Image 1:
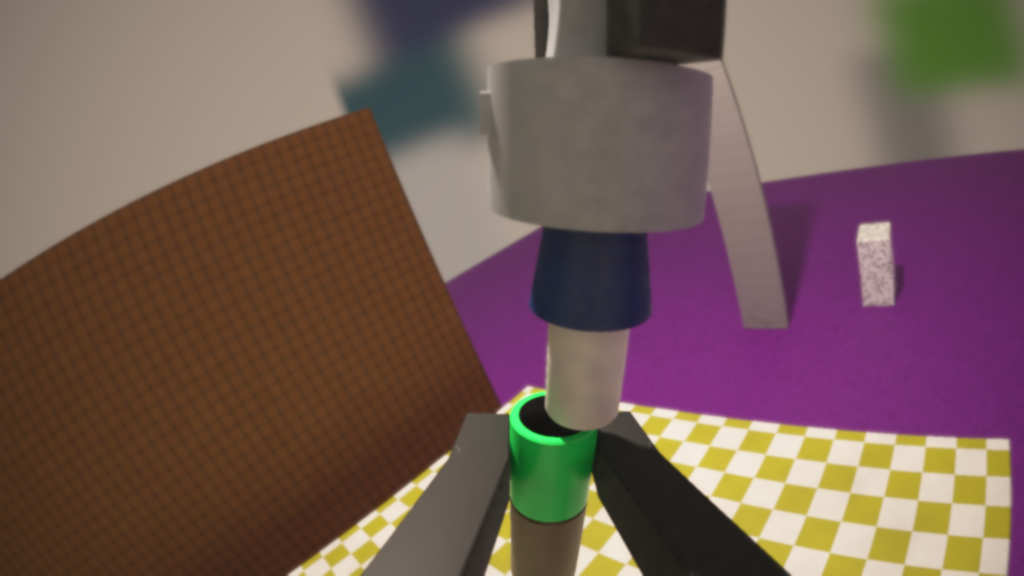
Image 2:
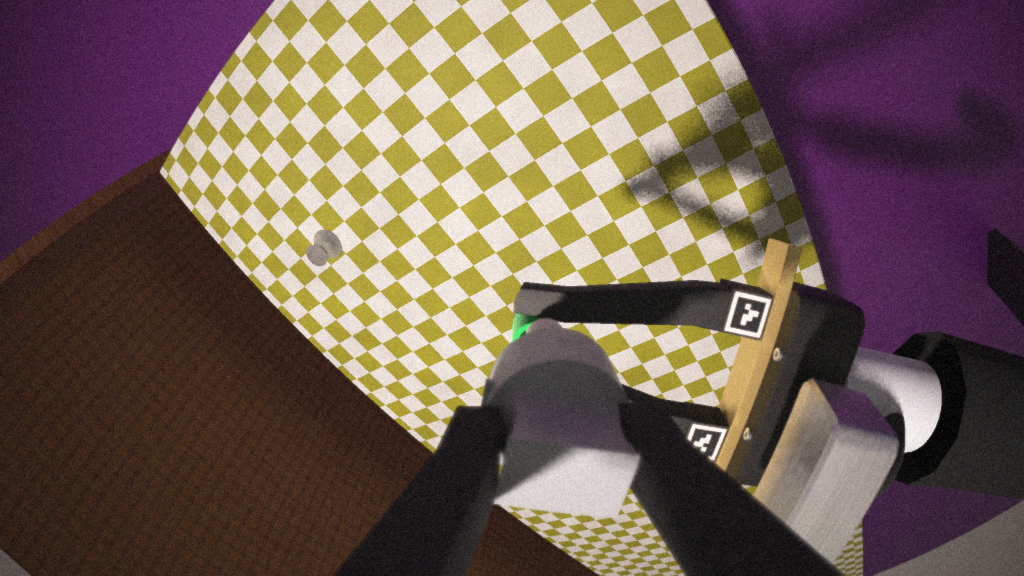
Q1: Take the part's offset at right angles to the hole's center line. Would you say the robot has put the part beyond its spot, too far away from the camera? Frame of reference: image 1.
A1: No
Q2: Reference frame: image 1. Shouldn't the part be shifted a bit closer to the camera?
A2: No
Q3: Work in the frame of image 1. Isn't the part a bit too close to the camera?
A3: Yes
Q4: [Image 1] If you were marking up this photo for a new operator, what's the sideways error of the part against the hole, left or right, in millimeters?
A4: Right, 5.3 mm
